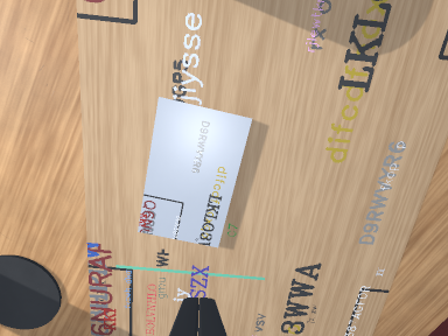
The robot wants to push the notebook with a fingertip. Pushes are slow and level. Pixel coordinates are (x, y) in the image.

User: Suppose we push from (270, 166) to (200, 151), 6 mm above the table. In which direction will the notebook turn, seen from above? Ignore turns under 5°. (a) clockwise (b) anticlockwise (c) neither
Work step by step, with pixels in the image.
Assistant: In the image, it goes mostly left.
The center of mass is at (191, 177).
The push's line passes above the center of mass.
Pushing left, above the center of mass, turns it counterclockwise.
Answer: b
